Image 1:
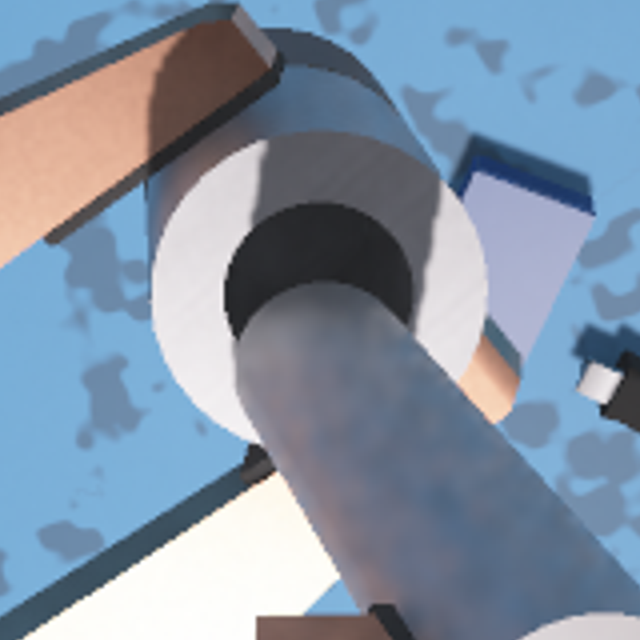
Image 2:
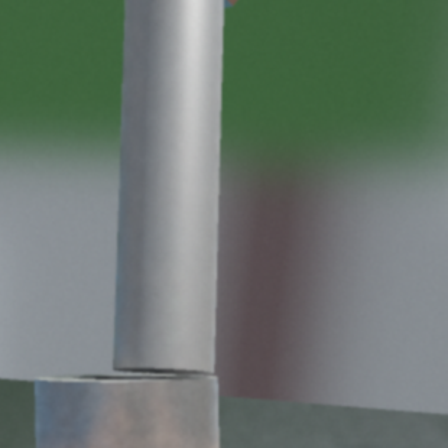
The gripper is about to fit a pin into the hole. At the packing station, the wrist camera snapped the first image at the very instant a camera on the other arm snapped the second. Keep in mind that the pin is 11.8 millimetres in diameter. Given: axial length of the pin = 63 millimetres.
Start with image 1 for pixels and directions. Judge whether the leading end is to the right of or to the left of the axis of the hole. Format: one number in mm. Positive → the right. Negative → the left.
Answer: 0

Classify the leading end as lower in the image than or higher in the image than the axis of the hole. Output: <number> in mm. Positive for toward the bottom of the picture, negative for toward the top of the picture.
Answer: 5

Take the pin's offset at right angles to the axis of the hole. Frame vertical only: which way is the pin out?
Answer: Toward the bottom
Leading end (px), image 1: (321, 368)
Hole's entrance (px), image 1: (318, 294)
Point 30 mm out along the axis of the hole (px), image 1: (359, 416)
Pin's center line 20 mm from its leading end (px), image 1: (385, 455)
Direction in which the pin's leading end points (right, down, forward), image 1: [-0.01, -0.22, 0.98]
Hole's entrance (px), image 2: (123, 377)
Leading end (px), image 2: (162, 371)
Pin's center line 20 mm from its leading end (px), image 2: (167, 209)
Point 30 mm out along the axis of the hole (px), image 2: (119, 136)
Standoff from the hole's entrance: 1 mm
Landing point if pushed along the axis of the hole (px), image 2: (162, 377)
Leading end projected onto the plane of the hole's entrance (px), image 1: (320, 365)
